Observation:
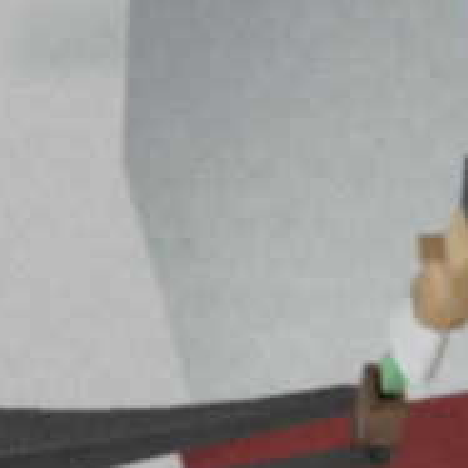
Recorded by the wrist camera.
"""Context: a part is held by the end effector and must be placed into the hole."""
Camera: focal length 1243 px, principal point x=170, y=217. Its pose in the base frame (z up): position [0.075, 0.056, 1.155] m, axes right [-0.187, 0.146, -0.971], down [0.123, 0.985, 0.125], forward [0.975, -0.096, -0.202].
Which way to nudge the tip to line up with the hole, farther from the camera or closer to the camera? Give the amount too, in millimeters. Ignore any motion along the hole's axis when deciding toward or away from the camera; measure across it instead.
1.1 mm farther

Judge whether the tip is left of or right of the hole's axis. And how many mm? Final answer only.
0.3 mm right

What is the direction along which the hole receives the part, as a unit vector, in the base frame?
[0.87, 0.47, -0.12]

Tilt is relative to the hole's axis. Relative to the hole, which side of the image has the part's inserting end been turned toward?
Left

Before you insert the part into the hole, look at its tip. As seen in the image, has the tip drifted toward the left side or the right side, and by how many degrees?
The left side, 9 degrees

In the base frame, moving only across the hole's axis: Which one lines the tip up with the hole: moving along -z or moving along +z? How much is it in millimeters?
0.3 mm -z

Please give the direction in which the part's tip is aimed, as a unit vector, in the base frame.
[0.90, 0.44, 0.04]

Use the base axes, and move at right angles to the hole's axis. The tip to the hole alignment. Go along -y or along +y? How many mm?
1.0 mm -y

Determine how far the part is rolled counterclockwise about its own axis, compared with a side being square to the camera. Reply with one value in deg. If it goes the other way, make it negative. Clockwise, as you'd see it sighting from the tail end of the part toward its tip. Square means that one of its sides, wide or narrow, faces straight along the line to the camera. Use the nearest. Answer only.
+35

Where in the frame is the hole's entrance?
x=385, y=386

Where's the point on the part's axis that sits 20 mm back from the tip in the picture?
x=430, y=315

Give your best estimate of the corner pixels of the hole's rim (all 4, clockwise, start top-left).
x=374, y=371, x=393, y=371, x=397, y=401, x=377, y=402

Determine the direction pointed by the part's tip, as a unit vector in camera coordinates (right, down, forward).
[-0.15, 0.55, 0.82]

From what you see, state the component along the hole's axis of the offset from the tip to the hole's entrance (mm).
5.4

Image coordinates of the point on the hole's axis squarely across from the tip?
x=389, y=371

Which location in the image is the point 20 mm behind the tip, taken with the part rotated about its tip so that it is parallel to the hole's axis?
x=407, y=314

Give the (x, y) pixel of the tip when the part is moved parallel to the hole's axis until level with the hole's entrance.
x=385, y=392
